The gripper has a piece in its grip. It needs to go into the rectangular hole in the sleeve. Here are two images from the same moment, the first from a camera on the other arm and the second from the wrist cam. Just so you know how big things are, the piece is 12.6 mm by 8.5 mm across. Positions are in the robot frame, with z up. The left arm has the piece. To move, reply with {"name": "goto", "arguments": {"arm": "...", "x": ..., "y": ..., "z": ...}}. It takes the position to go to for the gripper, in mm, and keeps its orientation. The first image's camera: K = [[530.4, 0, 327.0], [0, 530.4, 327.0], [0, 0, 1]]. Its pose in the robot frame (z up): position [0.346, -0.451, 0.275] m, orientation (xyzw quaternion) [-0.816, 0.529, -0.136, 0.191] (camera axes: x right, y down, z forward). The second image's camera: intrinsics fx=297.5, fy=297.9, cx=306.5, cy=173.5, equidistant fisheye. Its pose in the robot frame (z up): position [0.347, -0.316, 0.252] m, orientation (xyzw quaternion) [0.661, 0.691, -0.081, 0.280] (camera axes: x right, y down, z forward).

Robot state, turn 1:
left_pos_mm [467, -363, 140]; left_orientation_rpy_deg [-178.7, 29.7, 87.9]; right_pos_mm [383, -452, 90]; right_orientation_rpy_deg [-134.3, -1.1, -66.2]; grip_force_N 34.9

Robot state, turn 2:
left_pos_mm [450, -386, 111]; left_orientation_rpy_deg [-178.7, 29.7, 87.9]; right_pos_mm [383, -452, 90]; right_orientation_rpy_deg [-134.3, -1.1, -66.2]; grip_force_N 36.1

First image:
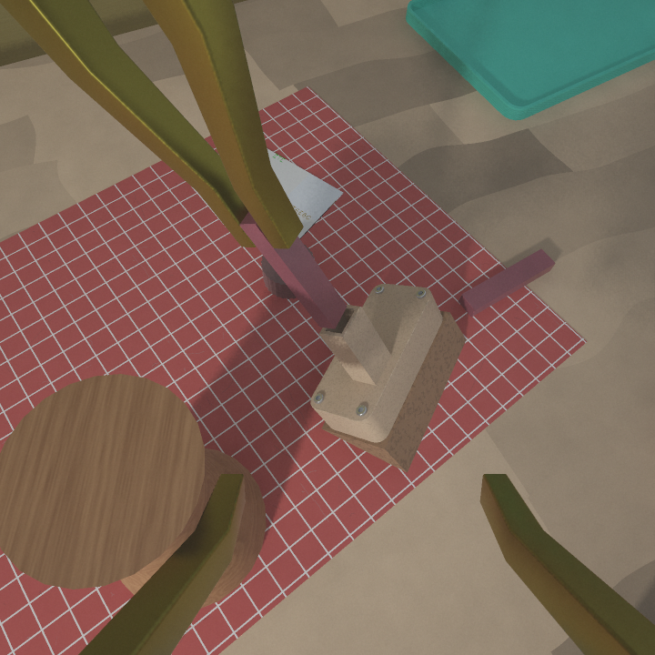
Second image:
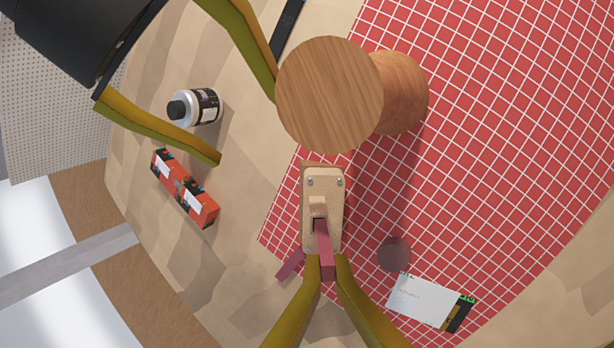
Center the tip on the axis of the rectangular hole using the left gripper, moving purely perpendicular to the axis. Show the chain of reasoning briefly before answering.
Now at [450, -386, 111]
Move by [1, -1, 1]
x: 450 + 1 = 451
y: -386 - 1 = -387
z: 111 + 1 = 112
=> {"name": "goto", "arguments": {"arm": "left", "x": 451, "y": -387, "z": 112}}
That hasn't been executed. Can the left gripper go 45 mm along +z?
{"name": "goto", "arguments": {"arm": "left", "x": 450, "y": -386, "z": 156}}
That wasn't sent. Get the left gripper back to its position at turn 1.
{"name": "goto", "arguments": {"arm": "left", "x": 467, "y": -363, "z": 140}}
